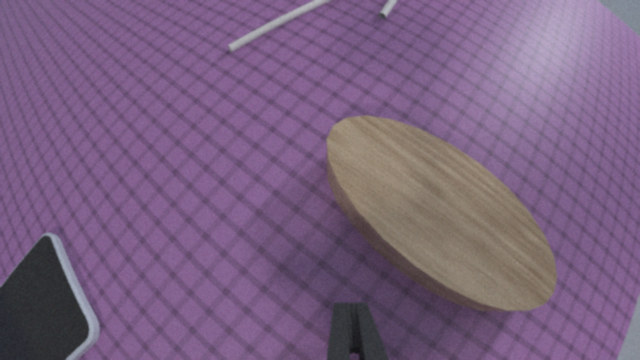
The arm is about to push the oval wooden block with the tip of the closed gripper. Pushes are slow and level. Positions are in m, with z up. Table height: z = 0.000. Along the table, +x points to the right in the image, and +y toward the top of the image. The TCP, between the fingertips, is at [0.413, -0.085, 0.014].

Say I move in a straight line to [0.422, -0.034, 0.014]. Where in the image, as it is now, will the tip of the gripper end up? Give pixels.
[367, 187]

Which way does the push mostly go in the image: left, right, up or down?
up

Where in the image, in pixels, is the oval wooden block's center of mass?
[442, 219]

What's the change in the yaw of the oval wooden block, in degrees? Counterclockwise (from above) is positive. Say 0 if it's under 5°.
-18

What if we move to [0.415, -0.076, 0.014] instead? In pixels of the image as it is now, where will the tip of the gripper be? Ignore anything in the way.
[354, 283]

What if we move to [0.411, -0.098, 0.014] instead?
[346, 337]

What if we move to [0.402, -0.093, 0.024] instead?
[321, 327]
